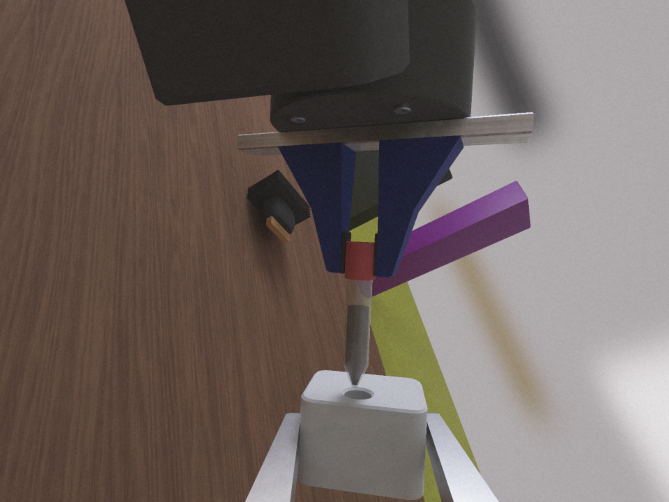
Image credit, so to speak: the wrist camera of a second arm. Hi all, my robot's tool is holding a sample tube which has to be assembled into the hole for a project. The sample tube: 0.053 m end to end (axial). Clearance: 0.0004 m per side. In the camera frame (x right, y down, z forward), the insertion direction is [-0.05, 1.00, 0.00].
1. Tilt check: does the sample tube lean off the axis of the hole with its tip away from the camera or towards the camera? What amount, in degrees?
Away, 2°
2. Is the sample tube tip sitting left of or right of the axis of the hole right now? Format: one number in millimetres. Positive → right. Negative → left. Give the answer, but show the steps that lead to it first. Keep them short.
Tip at (354, 386), hole at (358, 392)
Gap along the axis ≈ 2.1 mm
Pushed straight in, it lands at (354, 392)
Its miss has a component of 3.8 px left
Scale that way ≈ 2.76 px/mm
Offset = 3.8 / 2.76 = 1.4 mm
Final answer: -1.4
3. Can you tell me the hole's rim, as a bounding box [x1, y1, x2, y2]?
[344, 387, 371, 398]
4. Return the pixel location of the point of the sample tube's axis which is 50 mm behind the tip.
(361, 249)
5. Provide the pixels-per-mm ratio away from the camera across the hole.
1.0
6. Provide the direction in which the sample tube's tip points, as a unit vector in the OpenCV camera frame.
[-0.04, 1.00, 0.04]
